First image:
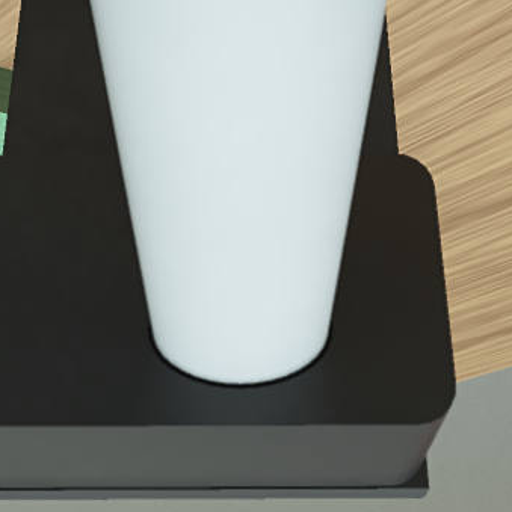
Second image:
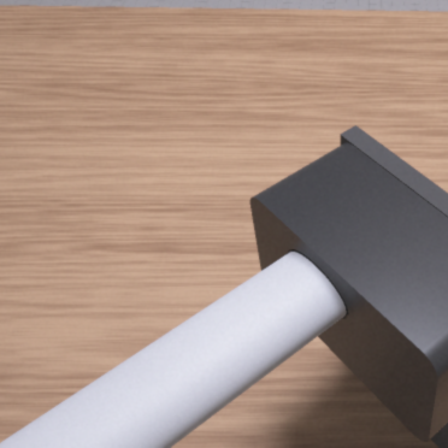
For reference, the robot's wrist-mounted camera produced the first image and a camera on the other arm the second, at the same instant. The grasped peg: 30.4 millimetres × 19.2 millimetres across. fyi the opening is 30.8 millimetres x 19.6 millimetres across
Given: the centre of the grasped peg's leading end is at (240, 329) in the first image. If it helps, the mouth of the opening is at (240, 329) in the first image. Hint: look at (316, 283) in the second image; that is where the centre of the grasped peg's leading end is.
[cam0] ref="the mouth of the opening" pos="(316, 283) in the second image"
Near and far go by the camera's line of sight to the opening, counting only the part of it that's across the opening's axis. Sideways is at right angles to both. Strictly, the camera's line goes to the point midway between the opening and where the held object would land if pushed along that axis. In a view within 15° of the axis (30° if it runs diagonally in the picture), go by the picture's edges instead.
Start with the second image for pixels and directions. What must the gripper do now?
It's lined up and straight, so guide it straight in.
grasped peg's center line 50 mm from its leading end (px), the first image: (239, 200)
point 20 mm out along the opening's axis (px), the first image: (240, 284)
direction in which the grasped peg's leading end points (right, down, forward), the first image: [0.00, 0.54, 0.84]
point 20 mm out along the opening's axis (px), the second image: (268, 317)
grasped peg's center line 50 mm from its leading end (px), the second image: (184, 376)
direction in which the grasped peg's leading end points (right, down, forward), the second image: [0.73, -0.46, 0.51]
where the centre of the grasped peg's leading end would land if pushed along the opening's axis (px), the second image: (316, 283)
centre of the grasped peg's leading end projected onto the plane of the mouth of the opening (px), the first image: (240, 329)
